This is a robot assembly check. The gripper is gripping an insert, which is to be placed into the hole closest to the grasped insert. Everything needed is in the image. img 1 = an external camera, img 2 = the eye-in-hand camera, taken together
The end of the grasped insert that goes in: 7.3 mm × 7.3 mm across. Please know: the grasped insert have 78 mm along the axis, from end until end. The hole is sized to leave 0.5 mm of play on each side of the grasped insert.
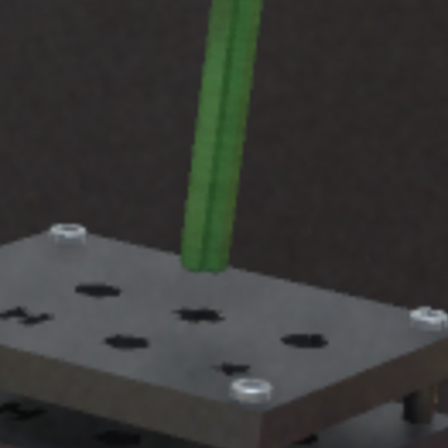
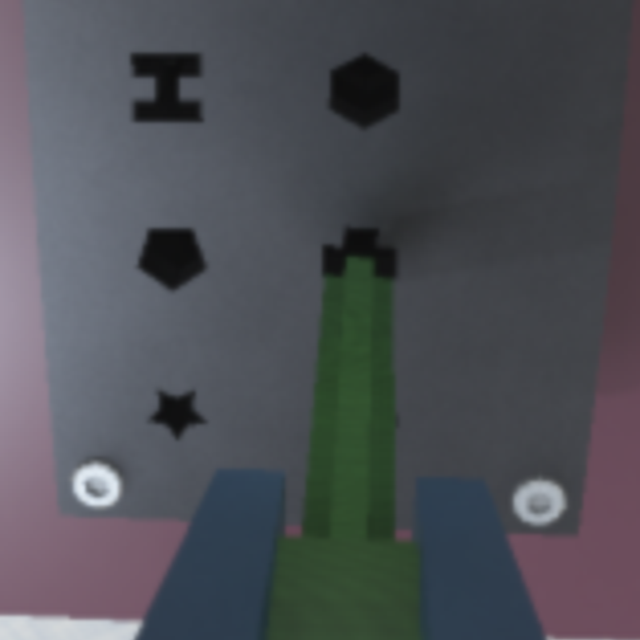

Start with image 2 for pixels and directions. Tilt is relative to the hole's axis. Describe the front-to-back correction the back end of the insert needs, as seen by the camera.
Leaning toward the camera
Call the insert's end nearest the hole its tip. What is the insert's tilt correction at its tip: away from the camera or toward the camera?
The tip needs 2° away from the camera.
